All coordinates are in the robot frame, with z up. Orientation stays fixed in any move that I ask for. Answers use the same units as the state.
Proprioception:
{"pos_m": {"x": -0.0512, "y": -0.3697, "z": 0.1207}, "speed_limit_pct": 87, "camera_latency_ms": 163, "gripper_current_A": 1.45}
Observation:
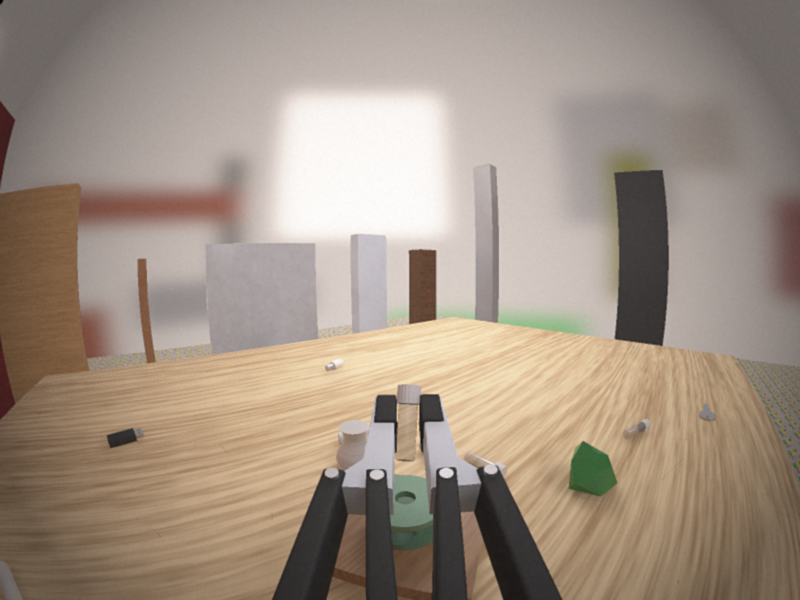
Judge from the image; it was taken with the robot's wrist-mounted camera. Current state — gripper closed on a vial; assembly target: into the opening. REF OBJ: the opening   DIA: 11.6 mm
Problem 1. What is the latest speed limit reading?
87%
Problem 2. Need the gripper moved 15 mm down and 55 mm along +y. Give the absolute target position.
{"x": -0.0512, "y": -0.3147, "z": 0.1057}
